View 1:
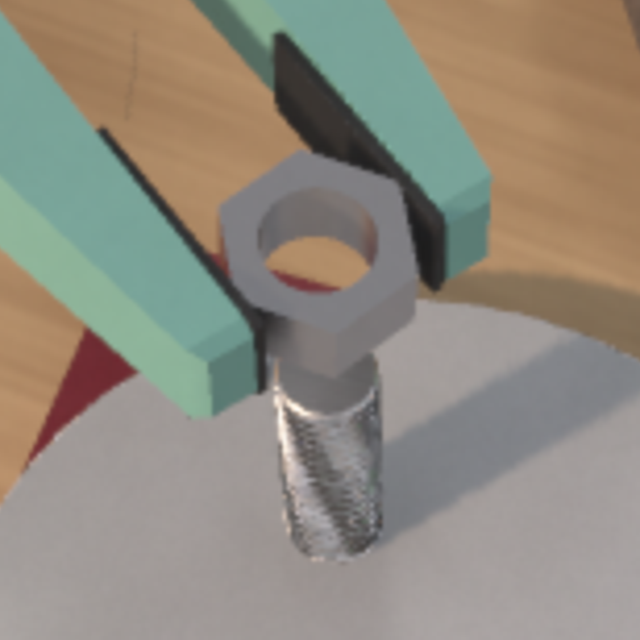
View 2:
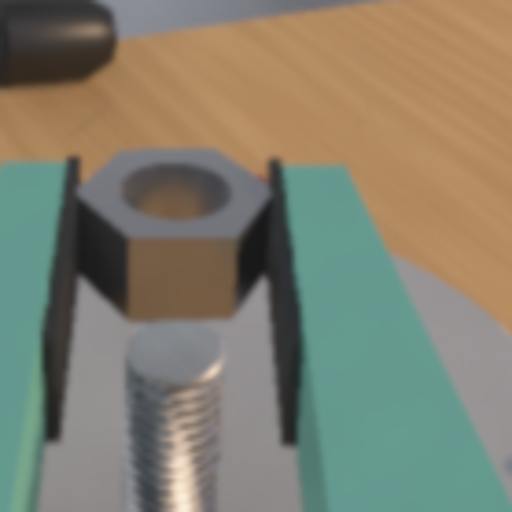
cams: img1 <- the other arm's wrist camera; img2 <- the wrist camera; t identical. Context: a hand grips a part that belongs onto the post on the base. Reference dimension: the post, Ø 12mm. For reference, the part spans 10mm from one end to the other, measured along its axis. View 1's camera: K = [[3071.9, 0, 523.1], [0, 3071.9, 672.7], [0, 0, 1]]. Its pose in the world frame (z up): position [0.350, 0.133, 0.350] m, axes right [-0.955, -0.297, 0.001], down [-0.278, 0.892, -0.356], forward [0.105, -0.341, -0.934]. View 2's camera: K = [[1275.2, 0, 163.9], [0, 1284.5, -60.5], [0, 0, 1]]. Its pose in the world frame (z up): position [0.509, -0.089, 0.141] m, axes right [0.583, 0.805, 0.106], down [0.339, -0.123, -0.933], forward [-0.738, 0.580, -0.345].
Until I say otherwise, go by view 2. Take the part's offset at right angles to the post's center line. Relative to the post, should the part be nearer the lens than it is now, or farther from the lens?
Farther
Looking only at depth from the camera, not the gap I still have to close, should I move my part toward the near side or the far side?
Toward the far side.
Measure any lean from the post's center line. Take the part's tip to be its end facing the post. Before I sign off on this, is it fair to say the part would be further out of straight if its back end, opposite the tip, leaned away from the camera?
Yes
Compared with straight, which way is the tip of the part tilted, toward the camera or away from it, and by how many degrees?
Toward the camera, 5°
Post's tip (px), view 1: [326, 372]
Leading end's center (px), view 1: [316, 288]
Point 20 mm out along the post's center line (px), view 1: [321, 271]
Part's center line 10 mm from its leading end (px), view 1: [318, 241]
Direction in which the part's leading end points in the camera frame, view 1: [-0.08, 0.37, 0.93]
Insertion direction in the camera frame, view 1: [-0.03, 0.44, 0.90]
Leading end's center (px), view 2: [172, 271]
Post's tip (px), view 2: [176, 348]
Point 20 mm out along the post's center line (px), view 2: [182, 206]
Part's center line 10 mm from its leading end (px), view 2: [175, 191]
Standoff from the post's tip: 13.0 mm
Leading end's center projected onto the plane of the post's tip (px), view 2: [168, 363]
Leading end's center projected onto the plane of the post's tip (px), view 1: [319, 352]
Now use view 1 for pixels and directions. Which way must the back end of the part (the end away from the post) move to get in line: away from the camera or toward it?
Away from the camera
